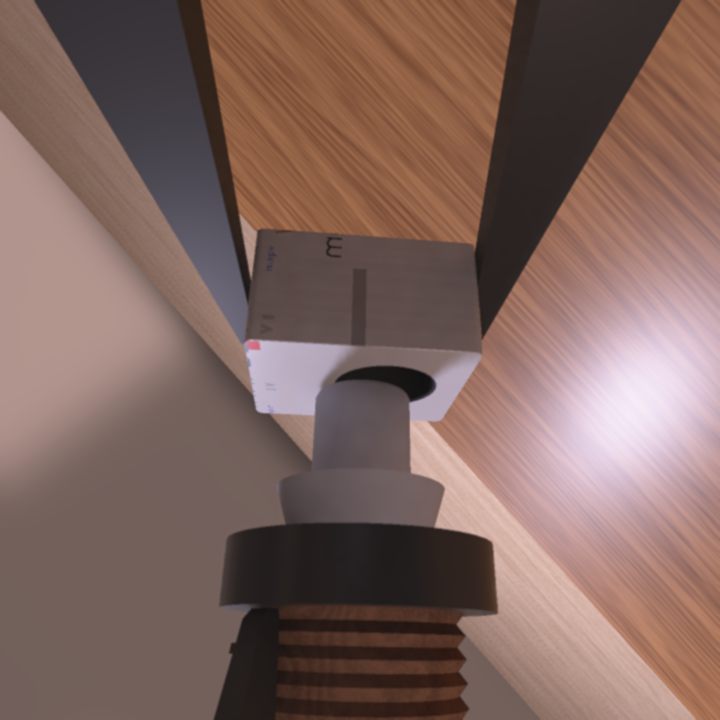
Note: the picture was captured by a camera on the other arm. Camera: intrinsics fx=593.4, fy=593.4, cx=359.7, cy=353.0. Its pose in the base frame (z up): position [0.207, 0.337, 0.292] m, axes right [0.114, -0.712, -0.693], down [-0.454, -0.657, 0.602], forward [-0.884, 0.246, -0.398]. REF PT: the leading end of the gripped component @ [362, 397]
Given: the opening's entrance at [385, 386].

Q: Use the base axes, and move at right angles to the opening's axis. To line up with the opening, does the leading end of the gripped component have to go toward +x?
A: yes
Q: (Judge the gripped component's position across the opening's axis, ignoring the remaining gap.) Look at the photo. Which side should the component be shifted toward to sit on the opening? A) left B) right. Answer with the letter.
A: B
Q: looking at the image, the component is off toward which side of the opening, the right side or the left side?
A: the left side
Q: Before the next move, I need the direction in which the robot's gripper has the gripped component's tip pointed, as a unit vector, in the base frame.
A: [0.03, 0.68, -0.73]
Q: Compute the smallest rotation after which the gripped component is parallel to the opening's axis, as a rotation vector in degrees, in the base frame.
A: [0, 0, 0]
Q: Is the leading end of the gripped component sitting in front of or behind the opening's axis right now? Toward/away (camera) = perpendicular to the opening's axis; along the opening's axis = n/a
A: behind
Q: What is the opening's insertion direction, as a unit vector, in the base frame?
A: [0.03, 0.68, -0.73]
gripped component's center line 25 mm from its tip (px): [360, 499]
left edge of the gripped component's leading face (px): [318, 396]
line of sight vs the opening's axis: 67 deg
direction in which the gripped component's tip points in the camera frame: [0.02, -0.90, 0.43]
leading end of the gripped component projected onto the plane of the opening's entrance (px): [362, 393]
